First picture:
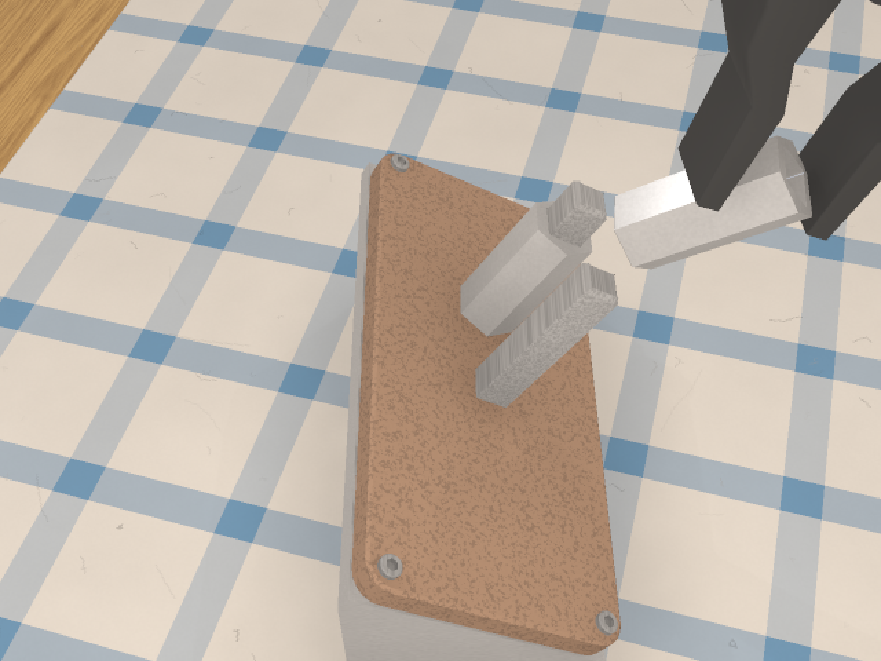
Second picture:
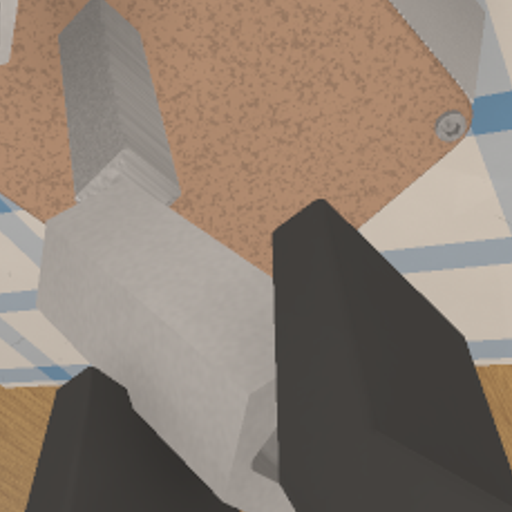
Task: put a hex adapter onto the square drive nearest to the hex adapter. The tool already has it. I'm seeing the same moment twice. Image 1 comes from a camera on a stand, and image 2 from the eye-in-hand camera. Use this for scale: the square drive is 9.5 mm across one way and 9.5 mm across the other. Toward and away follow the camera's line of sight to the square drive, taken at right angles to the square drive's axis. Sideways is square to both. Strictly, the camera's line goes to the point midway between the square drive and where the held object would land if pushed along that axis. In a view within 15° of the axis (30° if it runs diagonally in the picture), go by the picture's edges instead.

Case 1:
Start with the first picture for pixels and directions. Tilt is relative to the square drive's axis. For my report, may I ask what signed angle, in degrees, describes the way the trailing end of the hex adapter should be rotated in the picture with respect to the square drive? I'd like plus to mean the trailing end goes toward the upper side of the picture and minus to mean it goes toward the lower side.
+23°
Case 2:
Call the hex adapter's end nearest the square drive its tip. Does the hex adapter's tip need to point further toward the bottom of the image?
Yes
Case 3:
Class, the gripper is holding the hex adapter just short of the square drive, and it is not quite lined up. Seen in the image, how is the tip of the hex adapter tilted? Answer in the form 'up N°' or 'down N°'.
up 23°
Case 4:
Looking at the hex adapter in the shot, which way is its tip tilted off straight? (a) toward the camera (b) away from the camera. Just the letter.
a
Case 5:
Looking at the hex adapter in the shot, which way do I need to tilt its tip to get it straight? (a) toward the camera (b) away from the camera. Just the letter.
b
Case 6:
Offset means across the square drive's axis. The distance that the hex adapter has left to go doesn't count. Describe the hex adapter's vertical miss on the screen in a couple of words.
Too far up
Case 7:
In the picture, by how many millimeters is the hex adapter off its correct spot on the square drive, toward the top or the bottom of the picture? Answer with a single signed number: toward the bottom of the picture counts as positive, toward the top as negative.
-3.1 mm
